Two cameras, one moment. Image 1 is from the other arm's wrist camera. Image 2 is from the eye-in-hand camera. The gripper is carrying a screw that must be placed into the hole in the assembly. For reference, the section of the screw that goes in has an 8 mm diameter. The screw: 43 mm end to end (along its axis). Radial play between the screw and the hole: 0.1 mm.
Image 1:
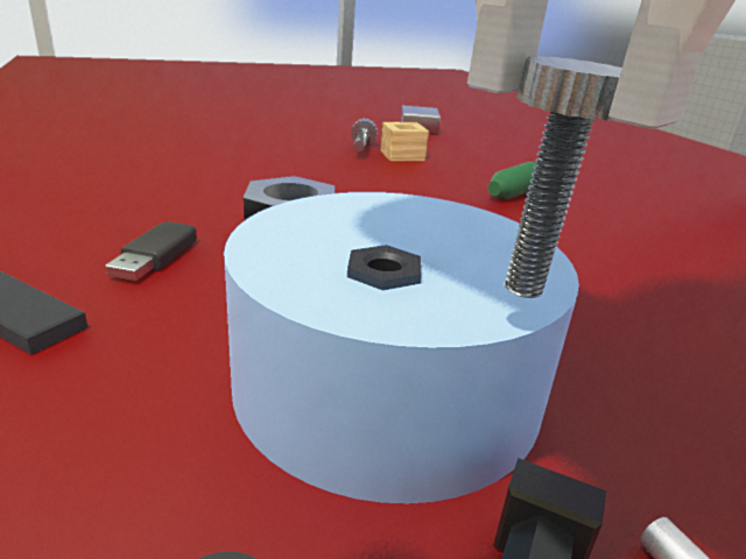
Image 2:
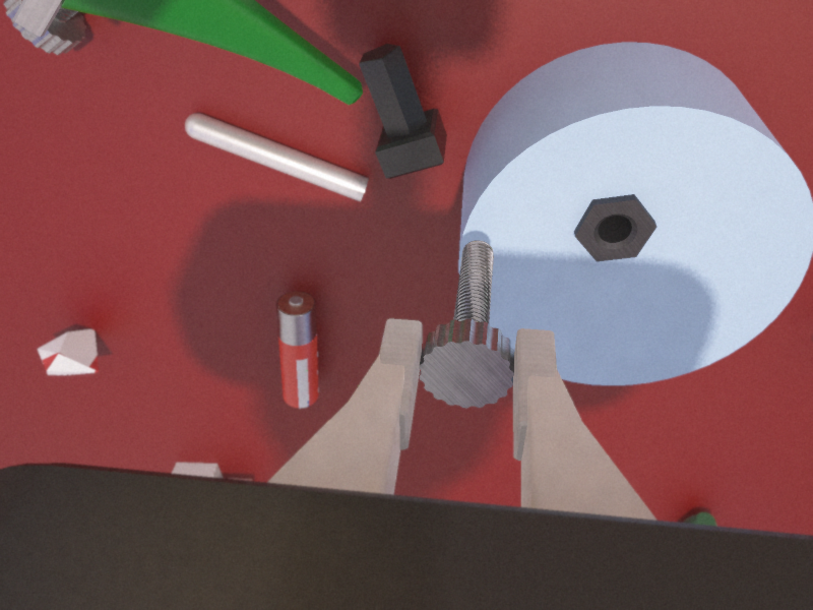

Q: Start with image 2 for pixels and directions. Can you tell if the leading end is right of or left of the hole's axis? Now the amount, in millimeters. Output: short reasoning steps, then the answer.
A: Leading end at (478, 252), hole at (615, 231)
Gap along the axis ≈ 5.9 mm
Pushed straight in, it lands at (478, 239)
Its miss has a component of 137.0 px left
Scale that way ≈ 4.03 px/mm
Offset = 137.0 / 4.03 = 34.0 mm
Answer: 34.0 mm left
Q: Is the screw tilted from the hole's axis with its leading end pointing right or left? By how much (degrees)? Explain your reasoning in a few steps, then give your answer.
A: Leading end at (478, 252)
30 mm back along its center line: (470, 333)
If it were straight, that would be at (476, 333)
The difference has a component of 5.9 px left
At about 4.64 px/mm, that's 5.9 / 4.64 = 1.3 mm
Its rear end leans asin(1.3 / 30) = 2° that way, so its leading end points right
Answer: 2° right
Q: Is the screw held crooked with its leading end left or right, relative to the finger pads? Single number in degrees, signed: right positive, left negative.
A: 1
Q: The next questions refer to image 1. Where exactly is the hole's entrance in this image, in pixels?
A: (385, 261)
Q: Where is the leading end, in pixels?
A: (523, 289)
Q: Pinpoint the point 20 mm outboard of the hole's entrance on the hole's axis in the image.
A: (392, 180)
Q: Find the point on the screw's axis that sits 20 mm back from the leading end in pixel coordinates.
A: (548, 195)
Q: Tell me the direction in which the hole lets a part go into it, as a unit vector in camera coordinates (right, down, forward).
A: [-0.07, 0.88, 0.46]
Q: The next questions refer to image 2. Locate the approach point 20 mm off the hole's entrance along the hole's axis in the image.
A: (628, 281)
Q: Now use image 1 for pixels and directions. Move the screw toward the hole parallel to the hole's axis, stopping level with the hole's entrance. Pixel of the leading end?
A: (517, 314)
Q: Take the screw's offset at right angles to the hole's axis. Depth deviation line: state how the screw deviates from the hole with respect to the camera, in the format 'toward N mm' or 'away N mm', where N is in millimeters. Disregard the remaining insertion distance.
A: toward 15.5 mm
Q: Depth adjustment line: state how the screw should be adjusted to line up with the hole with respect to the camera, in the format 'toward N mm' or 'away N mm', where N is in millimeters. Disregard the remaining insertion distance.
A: away 15.5 mm
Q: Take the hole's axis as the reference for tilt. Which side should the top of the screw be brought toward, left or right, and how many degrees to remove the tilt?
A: Left, 2°
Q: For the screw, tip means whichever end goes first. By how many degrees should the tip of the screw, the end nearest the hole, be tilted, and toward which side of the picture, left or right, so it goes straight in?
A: 2° to the right
